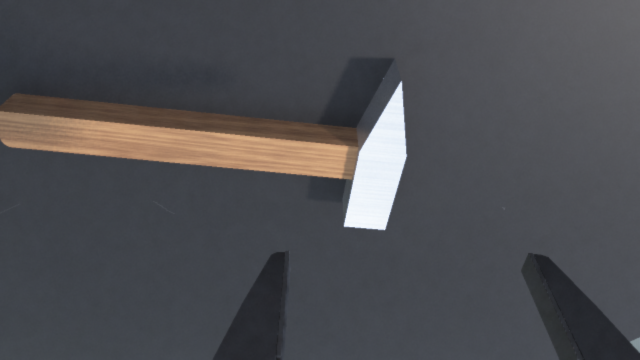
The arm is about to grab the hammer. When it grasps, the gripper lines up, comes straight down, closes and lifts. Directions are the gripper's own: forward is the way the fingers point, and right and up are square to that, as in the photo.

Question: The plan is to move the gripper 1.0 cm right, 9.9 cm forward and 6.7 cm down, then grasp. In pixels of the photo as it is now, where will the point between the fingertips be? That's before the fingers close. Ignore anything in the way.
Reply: (382, 199)

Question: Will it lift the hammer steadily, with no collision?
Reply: Yes

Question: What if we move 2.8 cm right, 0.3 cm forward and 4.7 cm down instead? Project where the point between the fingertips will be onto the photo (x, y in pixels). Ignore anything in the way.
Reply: (472, 350)

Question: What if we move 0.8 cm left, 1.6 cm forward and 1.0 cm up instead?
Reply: (374, 190)

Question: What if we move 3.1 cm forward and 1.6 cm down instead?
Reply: (387, 220)
